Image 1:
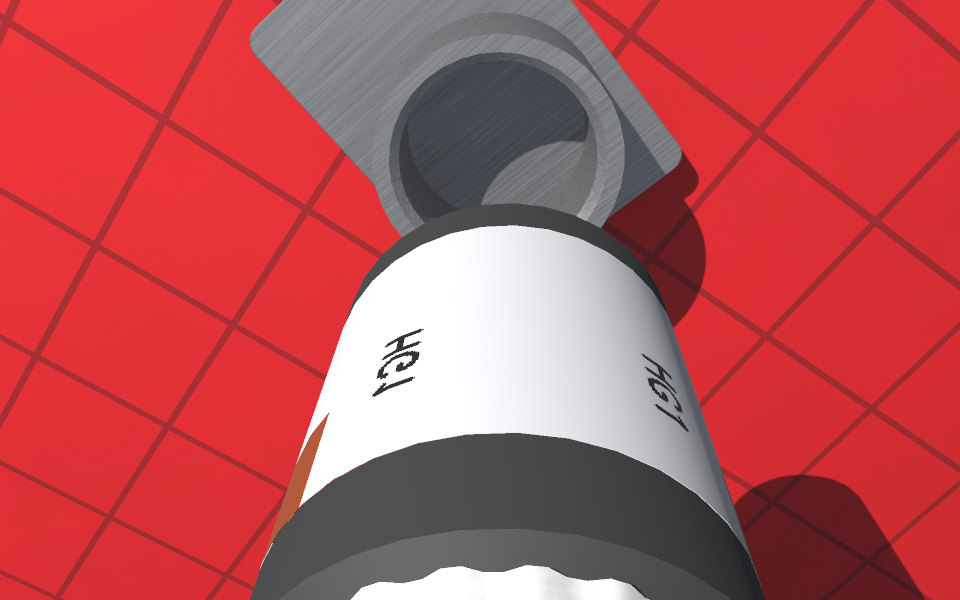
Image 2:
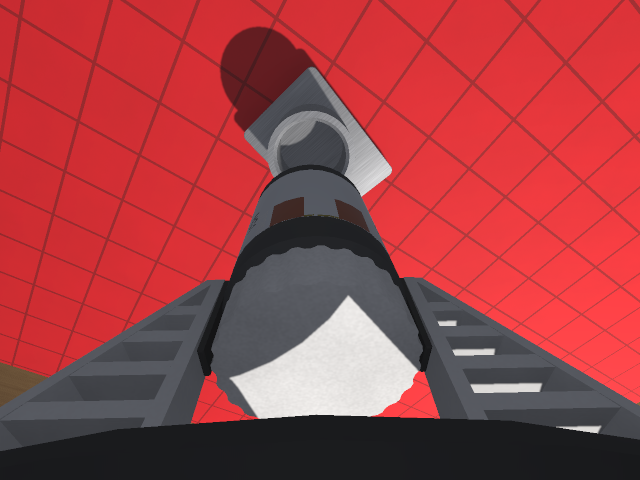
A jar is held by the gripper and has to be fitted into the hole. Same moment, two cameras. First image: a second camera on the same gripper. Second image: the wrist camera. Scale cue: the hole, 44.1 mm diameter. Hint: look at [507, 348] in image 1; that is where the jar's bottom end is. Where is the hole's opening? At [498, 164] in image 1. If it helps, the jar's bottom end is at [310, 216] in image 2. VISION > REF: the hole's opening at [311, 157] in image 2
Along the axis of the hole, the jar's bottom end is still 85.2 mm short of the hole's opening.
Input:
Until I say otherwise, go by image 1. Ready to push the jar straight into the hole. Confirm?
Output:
Yes. It's lined up and straight, so push it straight in.
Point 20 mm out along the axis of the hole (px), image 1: [499, 193]
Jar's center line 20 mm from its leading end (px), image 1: [507, 438]
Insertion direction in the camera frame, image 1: [0.01, -0.44, 0.90]
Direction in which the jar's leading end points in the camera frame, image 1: [0.03, -0.47, 0.88]
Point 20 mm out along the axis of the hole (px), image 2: [311, 167]
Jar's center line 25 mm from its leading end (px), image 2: [312, 247]
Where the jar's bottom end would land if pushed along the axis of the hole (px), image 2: [311, 158]
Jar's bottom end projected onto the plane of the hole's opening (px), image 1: [498, 164]
